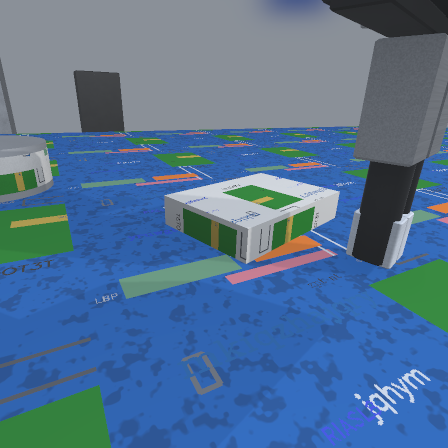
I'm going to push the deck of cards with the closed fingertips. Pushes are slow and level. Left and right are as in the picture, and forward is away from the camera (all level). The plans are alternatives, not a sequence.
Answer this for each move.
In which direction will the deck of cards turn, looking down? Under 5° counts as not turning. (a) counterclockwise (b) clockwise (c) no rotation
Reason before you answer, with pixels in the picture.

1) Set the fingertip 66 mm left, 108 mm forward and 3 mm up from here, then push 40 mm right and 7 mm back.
Center of mass: (255, 207)
Path: (231, 184) to (283, 188)
Looking along the push, its line passes 55 mm left of the center of mass.
Pushing on the left turns it clockwise.
Answer: b

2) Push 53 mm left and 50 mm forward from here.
Center of mass: (255, 207)
Path: (373, 254) to (255, 214)
Looking along the push, its line passes 1 mm left of the center of mass.
That leaves almost no lever to turn it.
Answer: c

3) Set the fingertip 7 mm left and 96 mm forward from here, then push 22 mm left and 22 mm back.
Center of mass: (255, 207)
Path: (308, 194) to (286, 202)
The line of the push goes through the center of mass.
That leaves almost no lever to turn it.
Answer: c

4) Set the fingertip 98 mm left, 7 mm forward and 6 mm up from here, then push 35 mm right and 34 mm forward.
Center of mass: (255, 207)
Path: (170, 232) to (239, 210)
The line of the push goes through the center of mass.
That leaves almost no lever to turn it.
Answer: c

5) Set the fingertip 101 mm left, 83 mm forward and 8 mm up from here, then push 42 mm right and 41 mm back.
Center of mass: (255, 207)
Path: (183, 185) to (246, 207)
Looking along the push, its line passes 11 mm right of the center of mass.
Pushing on the right turns it counterclockwise.
Answer: a

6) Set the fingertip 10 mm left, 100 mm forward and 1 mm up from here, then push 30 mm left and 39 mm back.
Center of mass: (255, 207)
Path: (303, 191) to (272, 206)
Looking along the push, its line passes 3 mm left of the center of mass.
That leaves almost no lever to turn it.
Answer: c

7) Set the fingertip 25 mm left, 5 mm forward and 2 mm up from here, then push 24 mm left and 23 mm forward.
Center of mass: (255, 207)
Path: (319, 245) to (265, 225)
Looking along the push, its line passes 13 mm left of the center of mass.
Pushing on the left turns it clockwise.
Answer: b

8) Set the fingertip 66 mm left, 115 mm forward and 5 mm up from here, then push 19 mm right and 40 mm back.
Center of mass: (255, 207)
Path: (231, 179) to (259, 195)
Looking along the push, its line passes 15 mm left of the center of mass.
Pushing on the left turns it clockwise.
Answer: b
